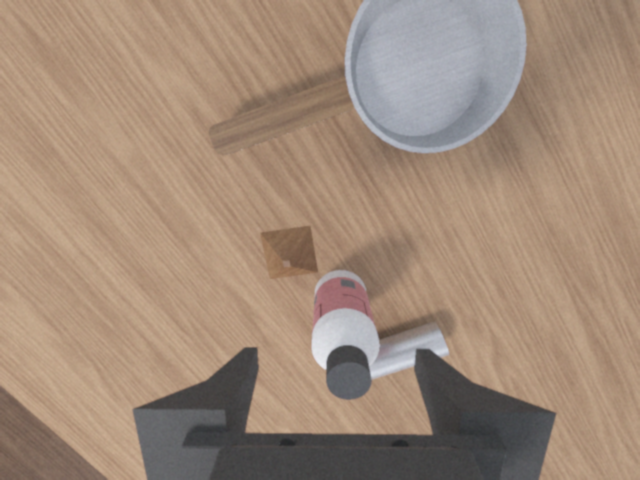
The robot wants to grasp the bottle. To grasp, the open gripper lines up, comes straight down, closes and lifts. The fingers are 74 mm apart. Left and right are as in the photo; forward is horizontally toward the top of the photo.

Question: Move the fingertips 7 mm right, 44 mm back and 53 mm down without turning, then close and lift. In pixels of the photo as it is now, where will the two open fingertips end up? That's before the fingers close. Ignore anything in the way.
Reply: [286, 362] and [399, 363]

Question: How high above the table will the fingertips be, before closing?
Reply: 101 mm

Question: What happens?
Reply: It's held firmly, and lifts cleanly.
